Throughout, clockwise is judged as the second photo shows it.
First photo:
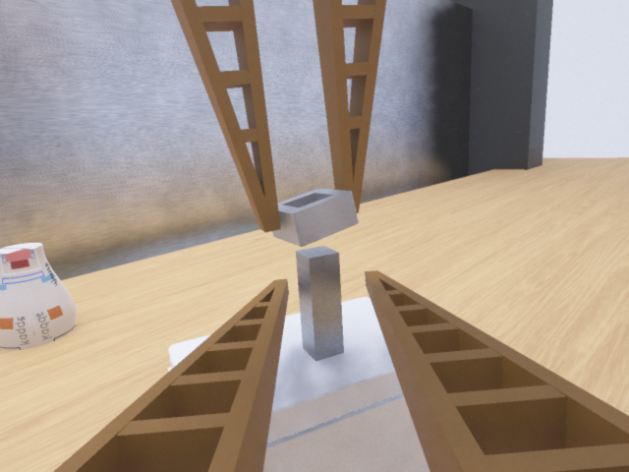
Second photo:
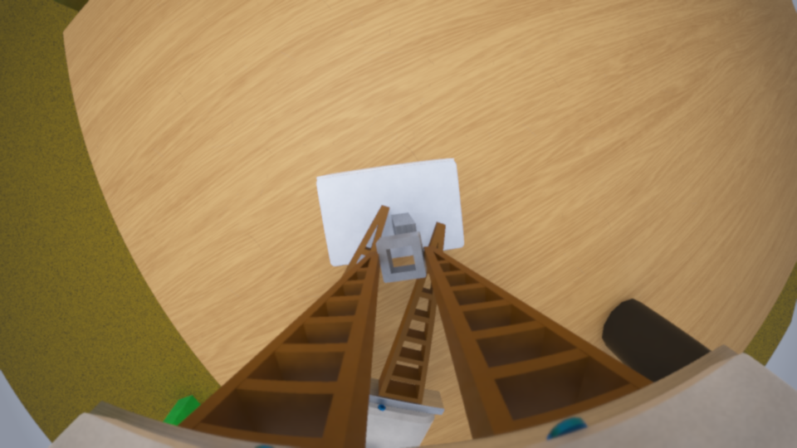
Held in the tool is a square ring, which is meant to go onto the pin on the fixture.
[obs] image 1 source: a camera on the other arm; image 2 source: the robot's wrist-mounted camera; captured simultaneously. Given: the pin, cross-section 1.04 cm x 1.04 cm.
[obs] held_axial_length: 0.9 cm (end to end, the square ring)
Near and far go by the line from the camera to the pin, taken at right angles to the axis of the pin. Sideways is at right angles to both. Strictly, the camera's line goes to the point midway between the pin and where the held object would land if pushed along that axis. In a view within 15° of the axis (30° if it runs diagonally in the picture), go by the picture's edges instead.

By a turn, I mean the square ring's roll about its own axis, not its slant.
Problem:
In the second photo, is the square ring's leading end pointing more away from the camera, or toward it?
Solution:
Away
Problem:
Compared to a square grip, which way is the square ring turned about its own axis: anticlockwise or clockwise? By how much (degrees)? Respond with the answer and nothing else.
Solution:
Anticlockwise, 6 deg
